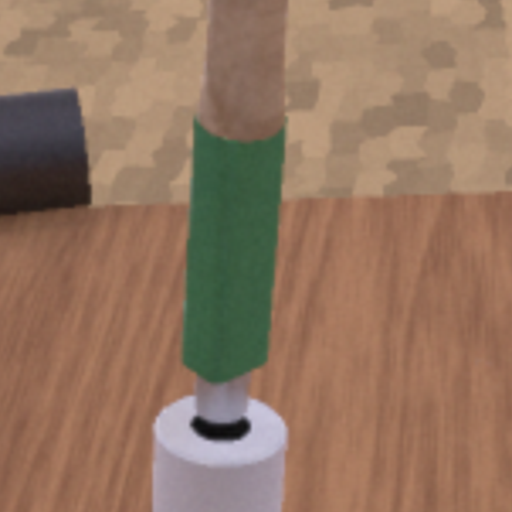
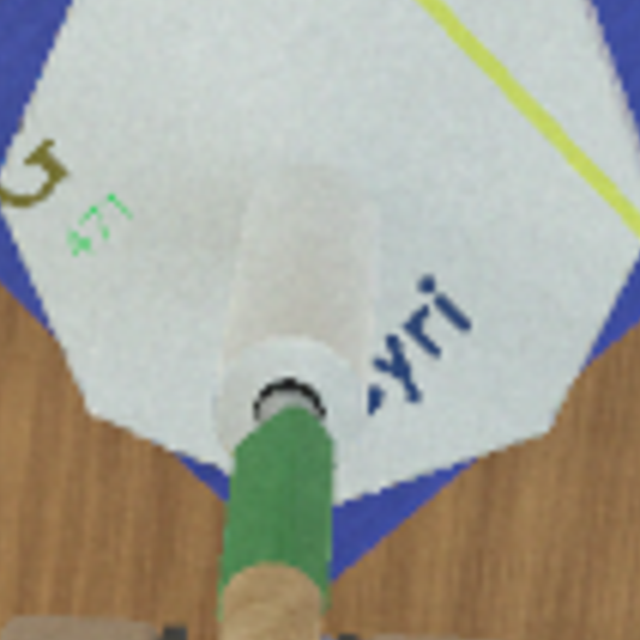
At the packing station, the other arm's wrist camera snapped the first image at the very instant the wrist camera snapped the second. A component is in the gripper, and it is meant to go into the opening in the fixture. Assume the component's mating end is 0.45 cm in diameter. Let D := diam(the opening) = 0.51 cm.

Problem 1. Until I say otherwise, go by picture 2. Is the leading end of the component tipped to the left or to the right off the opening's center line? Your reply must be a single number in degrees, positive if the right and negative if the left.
-1
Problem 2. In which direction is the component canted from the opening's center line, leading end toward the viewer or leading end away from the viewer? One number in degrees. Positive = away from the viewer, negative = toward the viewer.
-4
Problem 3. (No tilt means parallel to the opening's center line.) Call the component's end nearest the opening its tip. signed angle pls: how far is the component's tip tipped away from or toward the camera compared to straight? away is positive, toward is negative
-4°
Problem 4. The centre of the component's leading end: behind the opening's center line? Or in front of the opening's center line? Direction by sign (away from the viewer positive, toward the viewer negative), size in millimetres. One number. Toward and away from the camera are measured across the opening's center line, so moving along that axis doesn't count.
0
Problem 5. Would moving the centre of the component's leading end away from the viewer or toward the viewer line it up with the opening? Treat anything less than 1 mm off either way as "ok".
ok
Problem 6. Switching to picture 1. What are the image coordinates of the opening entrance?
(221, 425)
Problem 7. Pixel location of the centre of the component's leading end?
(221, 407)
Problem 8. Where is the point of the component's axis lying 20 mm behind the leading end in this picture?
(235, 202)
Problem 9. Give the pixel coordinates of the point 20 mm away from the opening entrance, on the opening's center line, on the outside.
(231, 212)
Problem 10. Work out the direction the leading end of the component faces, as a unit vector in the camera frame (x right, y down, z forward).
[-0.09, 0.77, 0.63]
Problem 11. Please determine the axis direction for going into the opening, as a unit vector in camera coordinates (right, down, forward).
[-0.07, 0.81, 0.58]
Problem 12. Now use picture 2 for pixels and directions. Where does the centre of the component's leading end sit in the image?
(287, 419)
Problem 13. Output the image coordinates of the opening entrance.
(289, 412)
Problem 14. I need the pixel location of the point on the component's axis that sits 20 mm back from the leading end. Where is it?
(276, 554)
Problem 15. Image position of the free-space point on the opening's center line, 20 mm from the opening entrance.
(274, 527)
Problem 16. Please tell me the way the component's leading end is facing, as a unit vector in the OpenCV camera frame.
[0.04, -0.47, 0.88]
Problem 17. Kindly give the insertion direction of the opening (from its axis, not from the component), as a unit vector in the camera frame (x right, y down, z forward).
[0.05, -0.41, 0.91]
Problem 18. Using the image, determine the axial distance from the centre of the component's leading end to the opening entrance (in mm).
2
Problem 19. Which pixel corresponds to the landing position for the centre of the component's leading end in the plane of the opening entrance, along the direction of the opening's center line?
(288, 410)
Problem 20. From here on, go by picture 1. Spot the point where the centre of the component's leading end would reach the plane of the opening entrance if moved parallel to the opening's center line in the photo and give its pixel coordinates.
(220, 424)
